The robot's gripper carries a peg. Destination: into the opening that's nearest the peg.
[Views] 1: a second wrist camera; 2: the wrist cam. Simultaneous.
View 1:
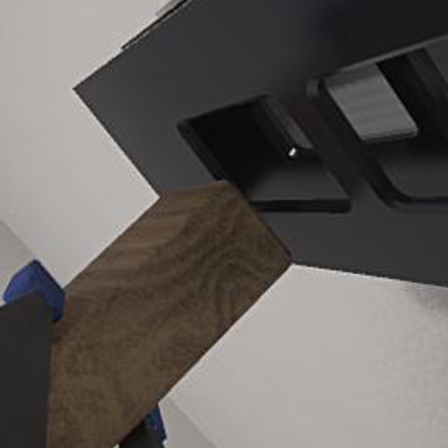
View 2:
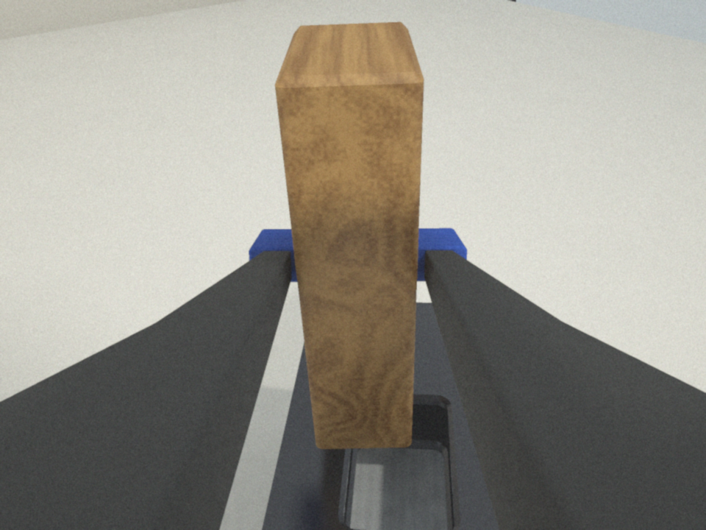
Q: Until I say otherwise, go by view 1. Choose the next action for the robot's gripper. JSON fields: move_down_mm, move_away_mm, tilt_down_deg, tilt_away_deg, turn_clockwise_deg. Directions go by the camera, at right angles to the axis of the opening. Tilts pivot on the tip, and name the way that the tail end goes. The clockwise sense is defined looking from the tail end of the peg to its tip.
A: {"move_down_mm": -4.5, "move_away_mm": -14.0, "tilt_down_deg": 0, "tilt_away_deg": 0, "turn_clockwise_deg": 5}
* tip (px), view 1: (225, 221)
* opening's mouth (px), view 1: (253, 162)
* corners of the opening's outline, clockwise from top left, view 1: (176, 126), (272, 97), (352, 208), (239, 208)
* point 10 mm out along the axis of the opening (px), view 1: (216, 197)
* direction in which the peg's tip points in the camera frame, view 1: [0.72, -0.66, 0.19]
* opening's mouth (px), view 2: (399, 455)
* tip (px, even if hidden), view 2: (363, 394)
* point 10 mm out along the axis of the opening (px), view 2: (400, 426)
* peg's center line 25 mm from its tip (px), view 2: (359, 312)
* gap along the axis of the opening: 0.69 cm
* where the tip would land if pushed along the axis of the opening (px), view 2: (363, 413)
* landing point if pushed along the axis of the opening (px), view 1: (247, 199)
